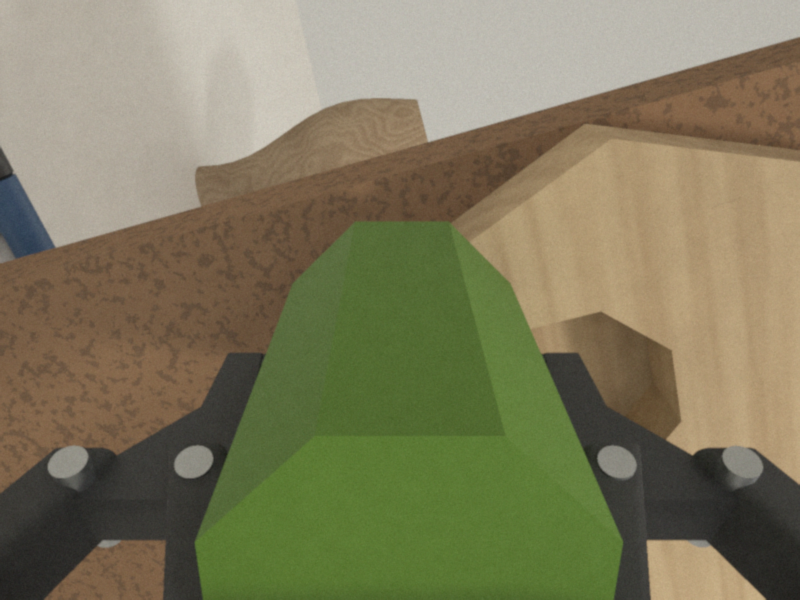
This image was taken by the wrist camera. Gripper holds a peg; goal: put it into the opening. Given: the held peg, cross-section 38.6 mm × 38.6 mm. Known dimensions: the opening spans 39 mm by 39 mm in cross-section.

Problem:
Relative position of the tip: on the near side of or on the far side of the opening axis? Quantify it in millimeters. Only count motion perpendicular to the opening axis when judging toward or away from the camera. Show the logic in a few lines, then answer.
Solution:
Tip at (401, 324), opening at (575, 410)
Gap along the axis ≈ 1.1 mm
Pushed straight in, it lands at (401, 321)
Its miss has a component of 129.3 px to the near side
Scale that way ≈ 4.66 px/mm
Offset = 129.3 / 4.66 = 27.7 mm
Answer: Near side, 27.7 mm

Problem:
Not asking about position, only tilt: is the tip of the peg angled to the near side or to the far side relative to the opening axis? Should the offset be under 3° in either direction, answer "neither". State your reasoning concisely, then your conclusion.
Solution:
Tip at (401, 324)
50 mm back along its center line: (405, 508)
If it were straight, that would be at (405, 508)
The difference has a component of 0.0 px to the near side
At about 7.2 px/mm, that's 0.0 / 7.2 = 0.0 mm
Its rear end leans asin(0.0 / 50) = 0° that way
Answer: neither

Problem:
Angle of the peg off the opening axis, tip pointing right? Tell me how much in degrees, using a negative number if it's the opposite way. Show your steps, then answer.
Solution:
Tip at (401, 324)
50 mm back along its center line: (405, 508)
If it were straight, that would be at (405, 508)
The difference has a component of 0.0 px left
At about 8.68 px/mm, that's 0.0 / 8.68 = 0.0 mm
Its rear end leans asin(0.0 / 50) = 0° that way
Answer: 0

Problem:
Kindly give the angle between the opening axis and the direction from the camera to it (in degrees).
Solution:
35°

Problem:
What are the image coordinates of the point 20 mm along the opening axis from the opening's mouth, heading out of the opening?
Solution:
(605, 474)

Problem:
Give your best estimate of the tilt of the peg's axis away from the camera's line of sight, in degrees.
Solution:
25°
